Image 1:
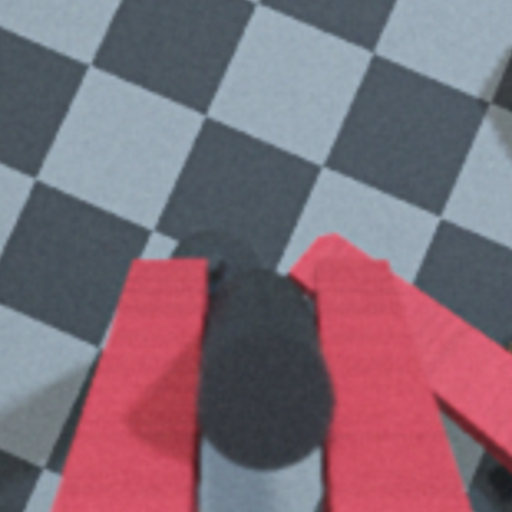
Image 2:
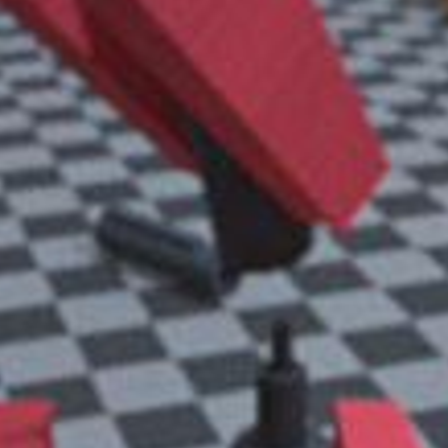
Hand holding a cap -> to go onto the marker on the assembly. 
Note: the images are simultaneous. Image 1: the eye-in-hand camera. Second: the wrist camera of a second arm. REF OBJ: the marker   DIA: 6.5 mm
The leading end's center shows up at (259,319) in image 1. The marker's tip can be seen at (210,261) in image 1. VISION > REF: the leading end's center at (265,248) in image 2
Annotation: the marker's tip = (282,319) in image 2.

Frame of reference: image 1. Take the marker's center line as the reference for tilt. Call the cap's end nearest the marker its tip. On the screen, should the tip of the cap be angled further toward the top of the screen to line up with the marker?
No
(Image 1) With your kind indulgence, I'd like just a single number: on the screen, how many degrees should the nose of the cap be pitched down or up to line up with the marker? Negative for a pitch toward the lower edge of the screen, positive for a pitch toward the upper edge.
-12.4°
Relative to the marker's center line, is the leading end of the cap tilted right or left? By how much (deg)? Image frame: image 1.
Left, 0.4 deg
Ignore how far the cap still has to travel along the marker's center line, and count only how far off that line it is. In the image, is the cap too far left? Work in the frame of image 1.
No
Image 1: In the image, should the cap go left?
Yes
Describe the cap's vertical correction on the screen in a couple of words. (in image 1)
Move it up
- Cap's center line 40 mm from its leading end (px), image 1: (265,394)
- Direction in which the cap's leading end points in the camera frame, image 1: [-0.01, -0.07, 1.00]
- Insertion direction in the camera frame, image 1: [-0.01, 0.14, 0.99]
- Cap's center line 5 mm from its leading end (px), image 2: (258,206)
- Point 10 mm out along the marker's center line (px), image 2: (282,236)
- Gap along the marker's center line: 12 mm
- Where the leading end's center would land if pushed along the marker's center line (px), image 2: (266,356)
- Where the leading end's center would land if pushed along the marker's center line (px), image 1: (258,327)
